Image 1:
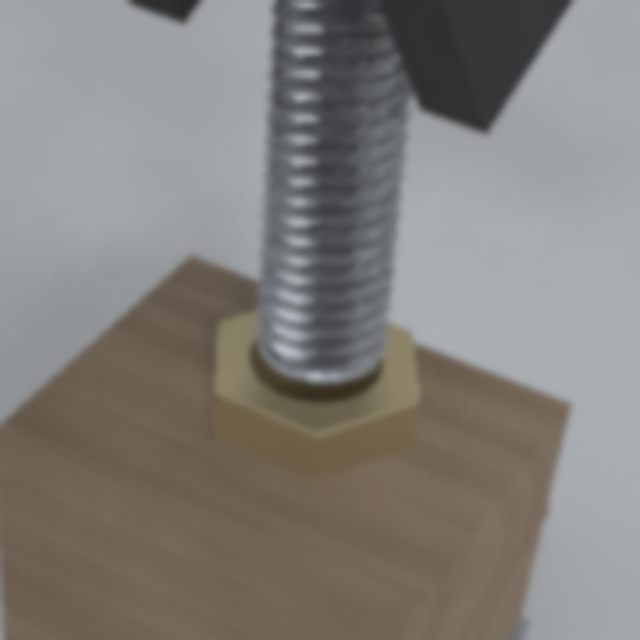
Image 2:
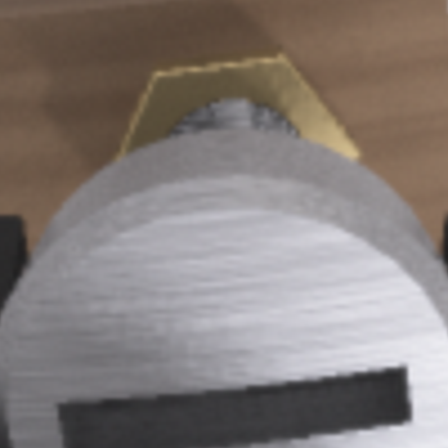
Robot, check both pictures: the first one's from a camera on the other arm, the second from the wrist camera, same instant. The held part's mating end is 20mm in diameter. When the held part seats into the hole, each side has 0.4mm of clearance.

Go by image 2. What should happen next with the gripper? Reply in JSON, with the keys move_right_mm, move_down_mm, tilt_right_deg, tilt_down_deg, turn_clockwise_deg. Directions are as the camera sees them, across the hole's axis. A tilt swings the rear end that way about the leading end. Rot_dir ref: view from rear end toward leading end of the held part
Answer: {"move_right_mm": 0.0, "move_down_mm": 1.0, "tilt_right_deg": 2, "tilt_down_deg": 1, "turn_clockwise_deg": 0}
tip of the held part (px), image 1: x=321, y=347
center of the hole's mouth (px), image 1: x=316, y=360
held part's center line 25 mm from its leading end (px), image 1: x=331, y=205
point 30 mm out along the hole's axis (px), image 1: x=333, y=193
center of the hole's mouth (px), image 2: x=233, y=171
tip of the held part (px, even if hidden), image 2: x=234, y=167
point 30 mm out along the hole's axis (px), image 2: x=245, y=233
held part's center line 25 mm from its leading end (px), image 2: x=234, y=214
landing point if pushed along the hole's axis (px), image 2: x=233, y=164
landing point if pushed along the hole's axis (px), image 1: x=319, y=356
